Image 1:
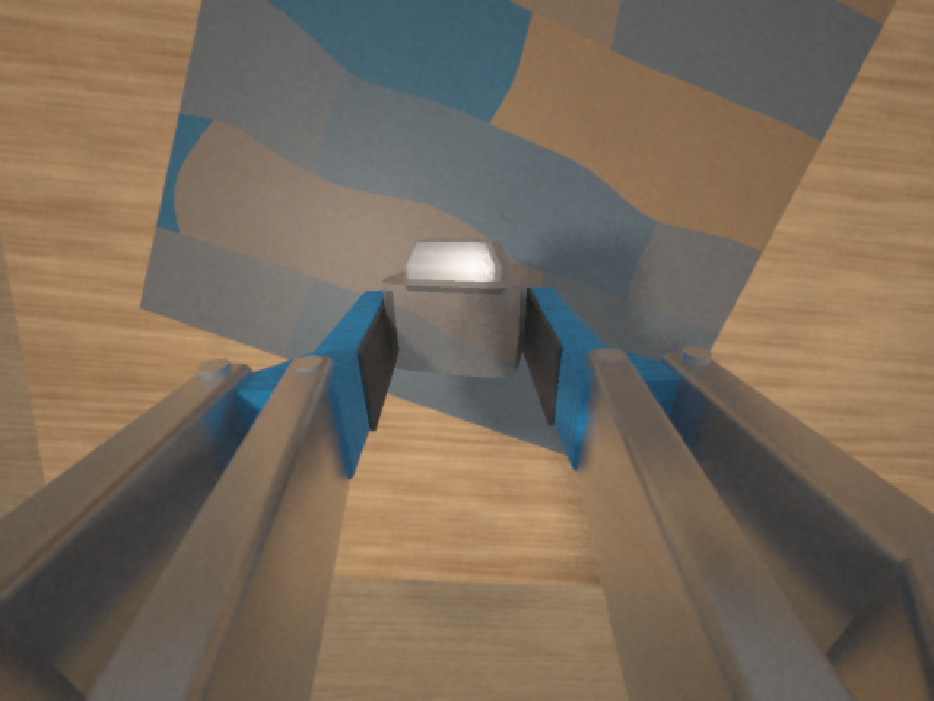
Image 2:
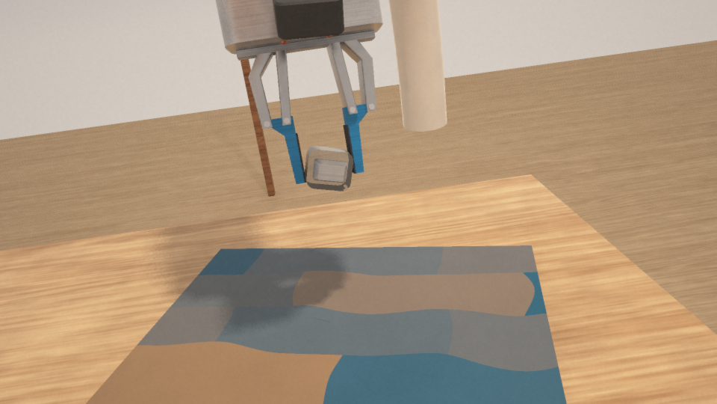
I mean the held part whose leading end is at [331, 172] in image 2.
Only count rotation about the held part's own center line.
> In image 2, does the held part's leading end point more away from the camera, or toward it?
toward

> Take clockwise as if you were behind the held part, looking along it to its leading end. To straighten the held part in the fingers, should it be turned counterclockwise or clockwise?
clockwise

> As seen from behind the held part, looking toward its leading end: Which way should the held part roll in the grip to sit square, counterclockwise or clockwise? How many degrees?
clockwise, 16 deg

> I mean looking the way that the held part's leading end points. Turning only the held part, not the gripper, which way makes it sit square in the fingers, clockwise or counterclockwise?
clockwise

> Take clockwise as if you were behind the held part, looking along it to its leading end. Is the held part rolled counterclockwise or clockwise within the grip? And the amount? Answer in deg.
counterclockwise, 16 deg
